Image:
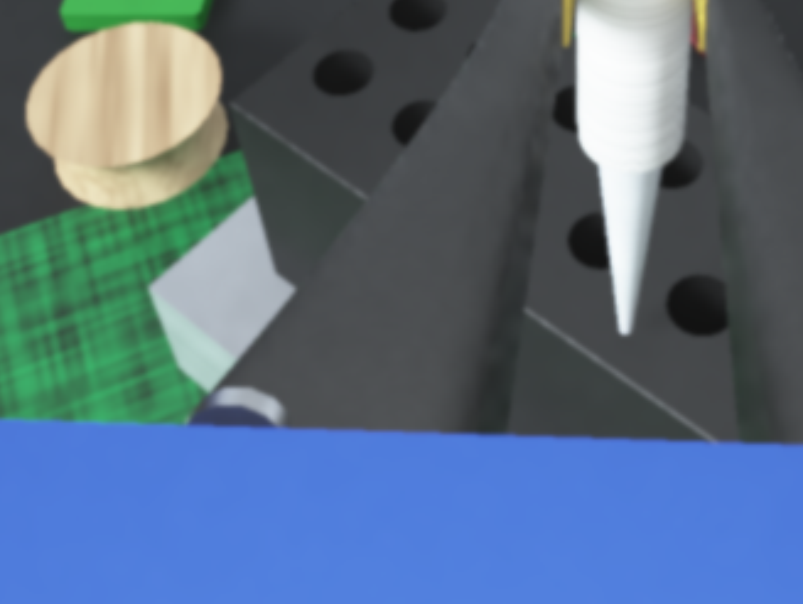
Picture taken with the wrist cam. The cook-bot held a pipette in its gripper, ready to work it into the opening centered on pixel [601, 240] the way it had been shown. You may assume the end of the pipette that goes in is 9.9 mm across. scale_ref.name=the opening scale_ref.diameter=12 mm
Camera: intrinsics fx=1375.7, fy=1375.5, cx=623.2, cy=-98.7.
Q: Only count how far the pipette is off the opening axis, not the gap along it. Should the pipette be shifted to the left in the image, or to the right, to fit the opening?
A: It should be shifted to the left.
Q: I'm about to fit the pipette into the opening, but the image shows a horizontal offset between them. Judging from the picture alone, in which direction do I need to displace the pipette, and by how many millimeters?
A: Left, 4.4 mm.
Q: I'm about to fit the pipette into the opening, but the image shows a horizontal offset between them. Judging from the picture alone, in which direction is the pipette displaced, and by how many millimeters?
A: Right, 4.4 mm.
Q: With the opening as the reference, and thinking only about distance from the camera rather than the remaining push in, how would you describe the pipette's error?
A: Closer to the camera than the target
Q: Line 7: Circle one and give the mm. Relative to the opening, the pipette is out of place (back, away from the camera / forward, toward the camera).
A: Forward, toward the camera, 19.0 mm
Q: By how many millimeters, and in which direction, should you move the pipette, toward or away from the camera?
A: 19.0 mm away from the camera
